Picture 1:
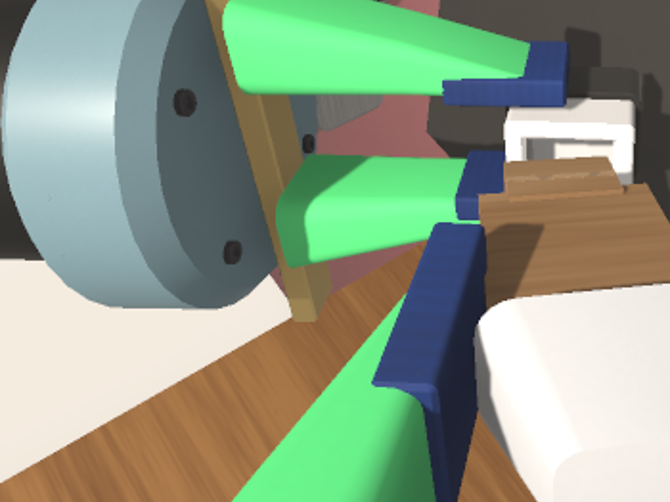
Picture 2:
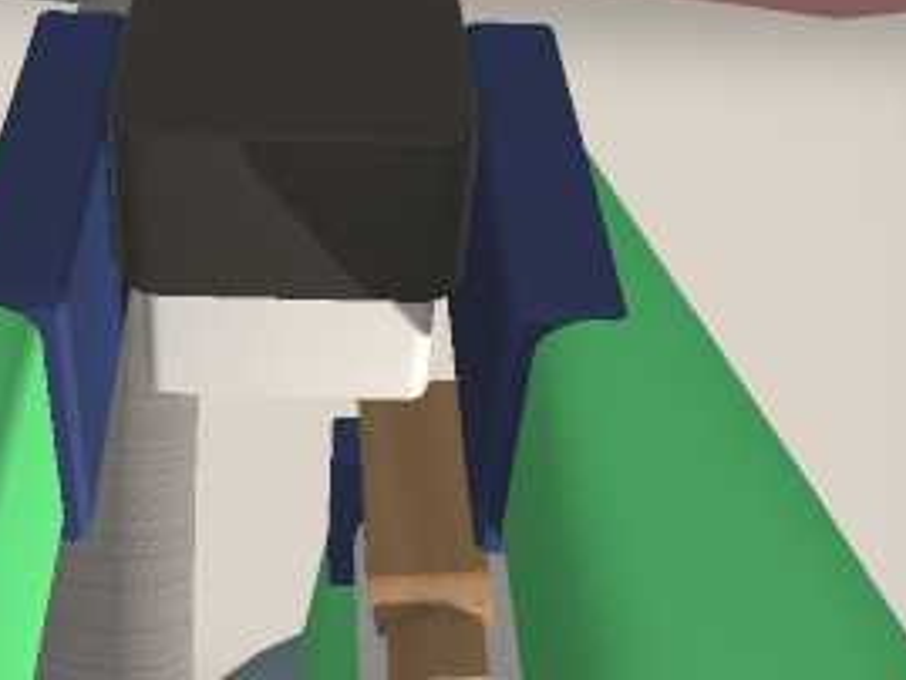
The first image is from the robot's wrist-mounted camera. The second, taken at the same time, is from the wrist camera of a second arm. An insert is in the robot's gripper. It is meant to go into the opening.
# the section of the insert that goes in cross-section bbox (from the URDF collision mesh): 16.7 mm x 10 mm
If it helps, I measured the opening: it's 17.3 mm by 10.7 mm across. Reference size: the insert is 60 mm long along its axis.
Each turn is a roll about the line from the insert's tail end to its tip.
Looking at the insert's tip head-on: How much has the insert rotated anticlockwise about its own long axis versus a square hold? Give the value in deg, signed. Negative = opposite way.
-1
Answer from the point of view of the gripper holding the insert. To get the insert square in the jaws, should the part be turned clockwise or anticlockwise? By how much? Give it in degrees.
1° clockwise
